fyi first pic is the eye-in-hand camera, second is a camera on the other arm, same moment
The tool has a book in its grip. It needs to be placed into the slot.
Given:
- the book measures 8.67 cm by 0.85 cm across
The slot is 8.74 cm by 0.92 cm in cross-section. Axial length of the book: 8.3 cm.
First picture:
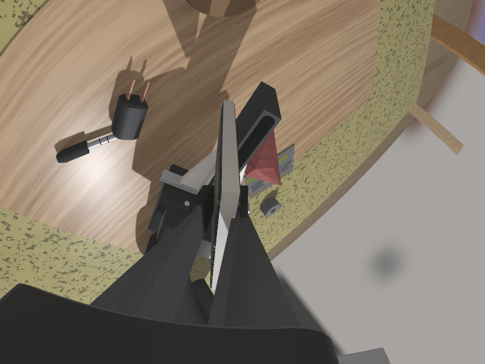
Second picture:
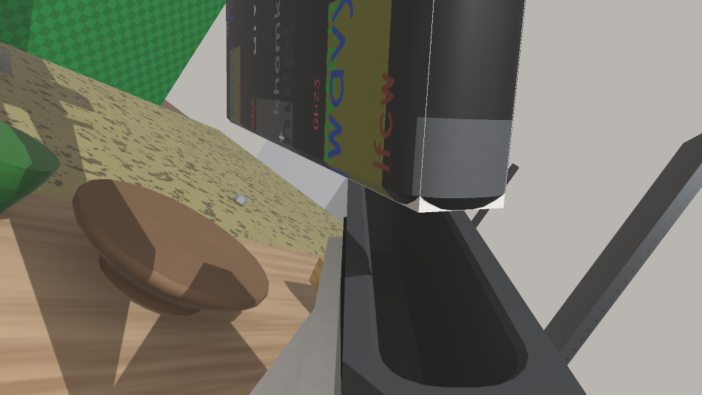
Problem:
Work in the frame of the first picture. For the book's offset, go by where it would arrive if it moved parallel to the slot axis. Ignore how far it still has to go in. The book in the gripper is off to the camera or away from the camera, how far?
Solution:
To the camera, 6.7 mm.
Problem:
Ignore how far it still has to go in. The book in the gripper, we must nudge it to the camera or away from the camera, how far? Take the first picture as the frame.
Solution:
Away from the camera, 6.7 mm.
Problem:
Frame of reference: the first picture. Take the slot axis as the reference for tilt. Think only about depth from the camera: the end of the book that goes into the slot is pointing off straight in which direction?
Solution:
Away from the camera
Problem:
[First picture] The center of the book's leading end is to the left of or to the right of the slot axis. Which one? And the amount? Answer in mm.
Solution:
Left, 13.1 mm
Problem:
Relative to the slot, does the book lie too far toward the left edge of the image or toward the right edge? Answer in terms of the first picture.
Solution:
It lies too far toward the left edge.
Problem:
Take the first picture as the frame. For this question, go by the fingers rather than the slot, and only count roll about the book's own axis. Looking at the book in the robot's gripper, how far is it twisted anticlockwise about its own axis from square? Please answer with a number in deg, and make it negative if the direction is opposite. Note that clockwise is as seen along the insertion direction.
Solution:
-9
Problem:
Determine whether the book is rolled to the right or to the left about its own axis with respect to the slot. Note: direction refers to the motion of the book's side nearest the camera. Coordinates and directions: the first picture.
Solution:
Left
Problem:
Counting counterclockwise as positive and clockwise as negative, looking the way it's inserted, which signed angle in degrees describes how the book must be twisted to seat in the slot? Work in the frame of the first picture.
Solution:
-21°
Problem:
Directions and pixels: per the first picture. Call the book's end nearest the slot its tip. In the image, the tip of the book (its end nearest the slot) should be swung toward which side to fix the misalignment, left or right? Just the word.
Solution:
right
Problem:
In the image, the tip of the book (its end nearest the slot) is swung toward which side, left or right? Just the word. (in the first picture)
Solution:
left
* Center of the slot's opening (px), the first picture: x=239, y=159
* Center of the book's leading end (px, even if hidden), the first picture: x=222, y=155
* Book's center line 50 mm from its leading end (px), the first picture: x=221, y=206
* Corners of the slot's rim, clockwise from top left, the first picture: x=264, y=114, x=276, y=120, x=220, y=194, x=210, y=190
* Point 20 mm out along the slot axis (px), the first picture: x=238, y=177
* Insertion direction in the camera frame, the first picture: [0.03, -0.71, 0.70]
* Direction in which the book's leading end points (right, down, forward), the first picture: [-0.06, -0.66, 0.75]
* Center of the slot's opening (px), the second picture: x=396, y=181
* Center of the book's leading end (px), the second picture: x=294, y=141
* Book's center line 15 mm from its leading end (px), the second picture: x=296, y=32
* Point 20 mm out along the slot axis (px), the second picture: x=400, y=35
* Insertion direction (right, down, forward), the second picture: [0.00, 0.96, 0.29]
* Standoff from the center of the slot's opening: 5.5 mm
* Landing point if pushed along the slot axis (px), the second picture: x=295, y=179
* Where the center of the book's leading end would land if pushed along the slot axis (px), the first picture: x=222, y=151
